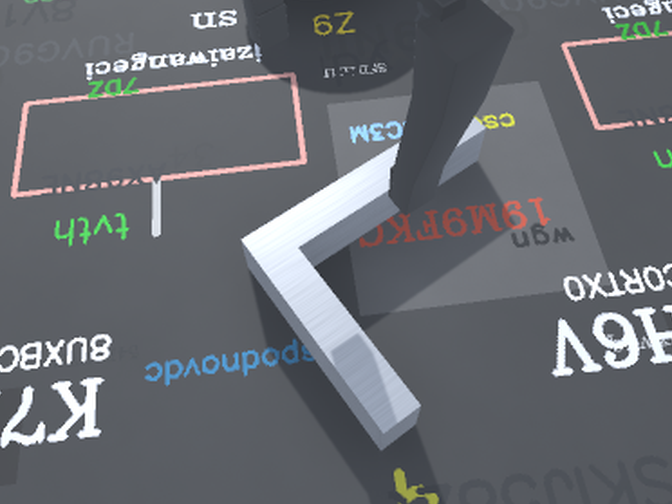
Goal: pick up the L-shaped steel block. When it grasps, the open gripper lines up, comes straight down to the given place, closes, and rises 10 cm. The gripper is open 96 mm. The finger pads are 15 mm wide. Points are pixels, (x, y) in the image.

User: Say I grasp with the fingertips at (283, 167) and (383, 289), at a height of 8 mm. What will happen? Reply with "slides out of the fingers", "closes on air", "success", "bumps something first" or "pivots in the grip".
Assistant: success
